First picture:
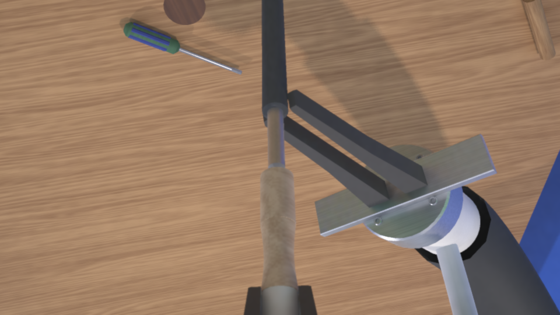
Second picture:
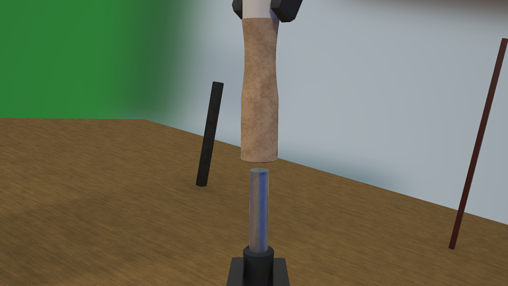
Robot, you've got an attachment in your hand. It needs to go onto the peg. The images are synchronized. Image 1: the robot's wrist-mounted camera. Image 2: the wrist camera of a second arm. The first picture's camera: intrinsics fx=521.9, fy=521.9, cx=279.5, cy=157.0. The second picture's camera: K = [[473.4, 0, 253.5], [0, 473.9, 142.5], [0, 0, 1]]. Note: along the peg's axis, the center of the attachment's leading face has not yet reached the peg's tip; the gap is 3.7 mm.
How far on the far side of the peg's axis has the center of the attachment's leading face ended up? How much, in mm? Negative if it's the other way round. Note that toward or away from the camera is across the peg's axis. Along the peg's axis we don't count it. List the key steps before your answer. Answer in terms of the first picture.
The first picture: leading end at x=276, y=176, peg at x=276, y=167
The second picture: leading end at x=259, y=159, peg at x=259, y=170
Let g be the gap along the axis, d the offset away from the first picture's camera, and s the offset to the right in the first picture
s ≈ 0.0 mm
In the first picture it looks 3.0 mm out along the axis: 0.8 g + 0.6 d = 3.0
In the second picture it looks 3.5 mm out along the axis: 0.97 g - 0.18 d - 0.13 s = 3.5
Solving: g = 3.6 mm, d = 0.2 mm
Answer: +0.2
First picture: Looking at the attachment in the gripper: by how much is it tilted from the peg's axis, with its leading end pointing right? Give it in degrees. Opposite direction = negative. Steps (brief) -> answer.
Leading end at x=276, y=176
30 mm back along its center line: x=278, y=251
If it were straight, that would be at x=278, y=251
The difference has a component of 0.0 px right
At about 3.11 px/mm, that's 0.0 / 3.11 = 0.0 mm
Its back end leans asin(0.0 / 30) = 0° that way
Answer: 0
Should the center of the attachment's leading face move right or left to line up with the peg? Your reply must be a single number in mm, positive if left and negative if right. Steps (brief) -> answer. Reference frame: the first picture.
Leading end at x=276, y=176, peg at x=276, y=167
Gap along the axis ≈ 3.7 mm
Pushed straight on, it lands at x=276, y=168
Its miss has a component of 0.0 px left
Scale that way ≈ 2.76 px/mm
Offset = 0.0 / 2.76 = 0.0 mm
Answer: 0.0
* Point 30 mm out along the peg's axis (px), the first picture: x=278, y=241
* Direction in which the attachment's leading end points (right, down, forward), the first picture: [-0.02, -0.79, 0.62]
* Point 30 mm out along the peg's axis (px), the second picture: x=260, y=77
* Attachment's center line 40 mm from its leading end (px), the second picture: x=260, y=33
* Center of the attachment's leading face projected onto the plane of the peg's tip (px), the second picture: x=259, y=170
